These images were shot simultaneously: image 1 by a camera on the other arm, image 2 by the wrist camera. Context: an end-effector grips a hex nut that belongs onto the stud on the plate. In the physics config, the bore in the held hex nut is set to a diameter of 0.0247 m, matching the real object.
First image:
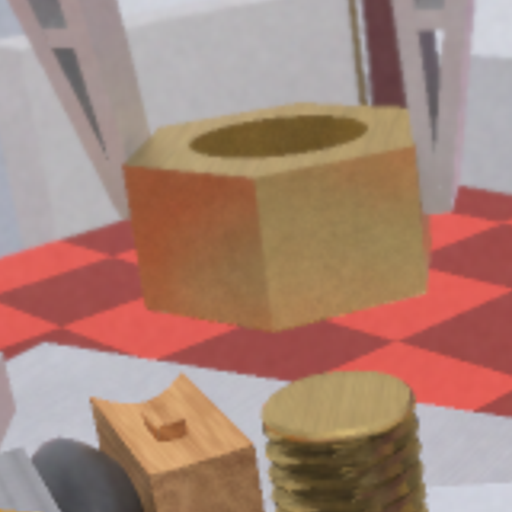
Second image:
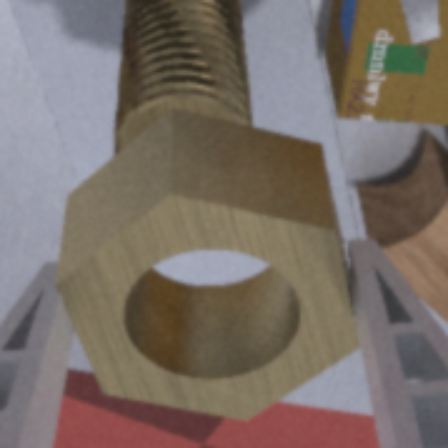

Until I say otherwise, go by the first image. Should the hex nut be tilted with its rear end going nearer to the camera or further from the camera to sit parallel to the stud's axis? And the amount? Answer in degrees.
0°
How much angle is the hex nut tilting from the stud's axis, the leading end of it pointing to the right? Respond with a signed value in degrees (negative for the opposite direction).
-1
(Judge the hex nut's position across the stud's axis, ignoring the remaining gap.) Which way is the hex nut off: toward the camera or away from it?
Away from the camera, 1 mm.
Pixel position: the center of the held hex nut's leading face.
x=295, y=276
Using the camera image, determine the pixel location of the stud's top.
x=337, y=399
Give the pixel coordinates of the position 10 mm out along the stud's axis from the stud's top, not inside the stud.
x=329, y=337
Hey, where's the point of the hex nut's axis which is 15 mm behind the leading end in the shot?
x=283, y=173
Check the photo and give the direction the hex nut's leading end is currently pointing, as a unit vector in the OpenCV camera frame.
[0.08, 0.92, 0.38]
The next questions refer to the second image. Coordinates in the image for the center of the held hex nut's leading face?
x=210, y=225
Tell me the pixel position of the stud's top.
x=184, y=154
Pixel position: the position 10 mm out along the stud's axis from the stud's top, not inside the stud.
x=185, y=191
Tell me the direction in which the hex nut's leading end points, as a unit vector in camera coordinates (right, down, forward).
[-0.05, -0.66, 0.75]
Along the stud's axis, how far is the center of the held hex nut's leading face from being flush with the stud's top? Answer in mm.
20 mm
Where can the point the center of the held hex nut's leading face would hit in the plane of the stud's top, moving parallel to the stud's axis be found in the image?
x=207, y=151
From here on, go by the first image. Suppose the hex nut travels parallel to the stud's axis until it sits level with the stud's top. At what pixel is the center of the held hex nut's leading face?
x=312, y=400
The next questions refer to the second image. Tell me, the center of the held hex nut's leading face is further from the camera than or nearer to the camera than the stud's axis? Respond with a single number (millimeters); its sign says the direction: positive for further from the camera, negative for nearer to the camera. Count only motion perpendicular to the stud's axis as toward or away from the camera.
-1
